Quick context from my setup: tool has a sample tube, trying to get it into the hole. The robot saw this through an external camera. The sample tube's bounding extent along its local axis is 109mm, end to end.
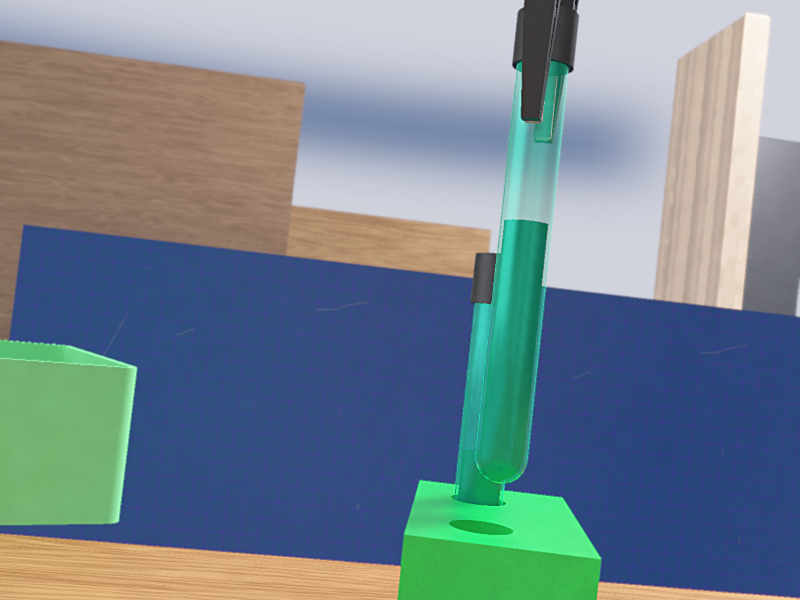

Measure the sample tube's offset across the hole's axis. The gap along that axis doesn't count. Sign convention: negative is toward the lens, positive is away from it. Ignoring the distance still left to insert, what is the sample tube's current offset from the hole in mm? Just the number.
18.4
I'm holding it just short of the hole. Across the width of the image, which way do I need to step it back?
To the left.
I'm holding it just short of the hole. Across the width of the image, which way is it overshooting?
To the right.
